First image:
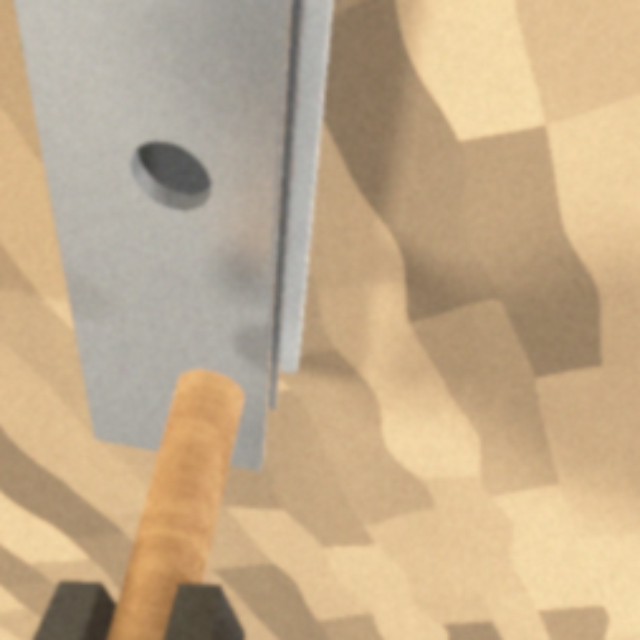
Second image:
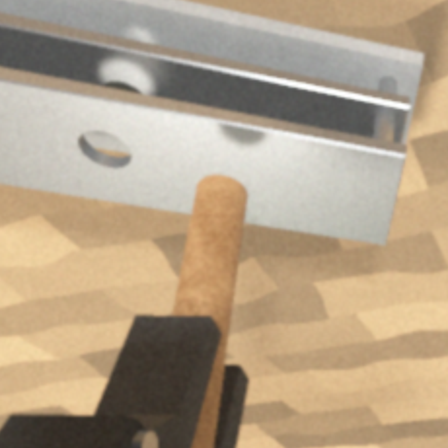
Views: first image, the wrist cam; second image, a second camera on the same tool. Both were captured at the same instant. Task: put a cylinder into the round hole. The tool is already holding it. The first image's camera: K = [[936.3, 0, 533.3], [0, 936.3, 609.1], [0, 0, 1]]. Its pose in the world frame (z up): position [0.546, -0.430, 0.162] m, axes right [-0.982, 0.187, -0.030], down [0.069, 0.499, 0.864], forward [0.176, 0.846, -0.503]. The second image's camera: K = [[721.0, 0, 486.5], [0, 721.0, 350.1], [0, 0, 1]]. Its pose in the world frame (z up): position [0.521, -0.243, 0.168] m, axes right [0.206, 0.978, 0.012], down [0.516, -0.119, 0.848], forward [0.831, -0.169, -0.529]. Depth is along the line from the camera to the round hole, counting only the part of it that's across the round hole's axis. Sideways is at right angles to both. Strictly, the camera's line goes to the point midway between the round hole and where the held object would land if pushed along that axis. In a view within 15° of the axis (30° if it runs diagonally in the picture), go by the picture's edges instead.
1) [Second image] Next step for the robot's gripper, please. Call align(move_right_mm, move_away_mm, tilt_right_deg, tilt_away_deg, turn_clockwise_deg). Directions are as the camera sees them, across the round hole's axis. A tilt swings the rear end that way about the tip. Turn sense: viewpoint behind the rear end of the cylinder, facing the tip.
align(-25.6, 16.3, -3, 1, 0)
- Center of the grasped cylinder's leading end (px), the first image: (211, 391)
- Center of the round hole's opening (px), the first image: (171, 177)
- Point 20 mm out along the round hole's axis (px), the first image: (139, 267)
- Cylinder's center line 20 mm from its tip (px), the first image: (186, 489)
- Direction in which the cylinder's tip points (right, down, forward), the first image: [0.04, -0.89, 0.45]
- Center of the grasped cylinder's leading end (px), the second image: (222, 192)
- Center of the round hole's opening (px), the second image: (105, 149)
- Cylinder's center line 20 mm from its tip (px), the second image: (211, 262)
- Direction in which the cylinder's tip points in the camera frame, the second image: [-0.07, -0.85, 0.52]
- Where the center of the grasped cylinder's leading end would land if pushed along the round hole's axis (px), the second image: (233, 147)
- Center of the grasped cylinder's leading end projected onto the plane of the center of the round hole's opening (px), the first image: (227, 330)
